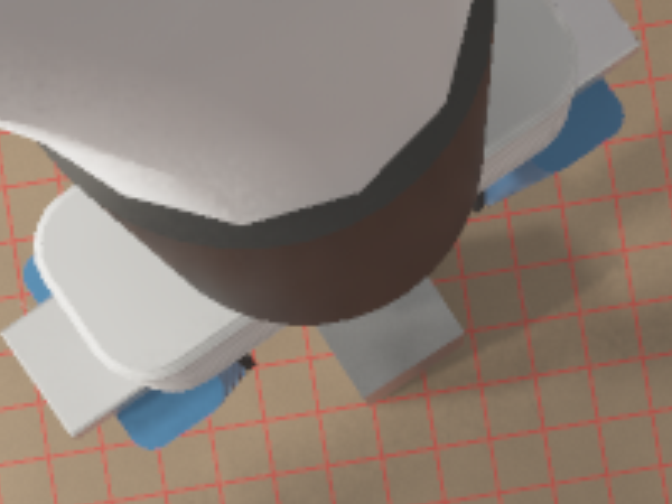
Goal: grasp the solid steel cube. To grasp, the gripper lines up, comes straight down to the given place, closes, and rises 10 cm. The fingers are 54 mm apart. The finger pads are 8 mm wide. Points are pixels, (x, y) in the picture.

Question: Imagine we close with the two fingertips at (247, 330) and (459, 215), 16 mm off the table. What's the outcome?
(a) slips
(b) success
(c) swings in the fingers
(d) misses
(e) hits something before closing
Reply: b
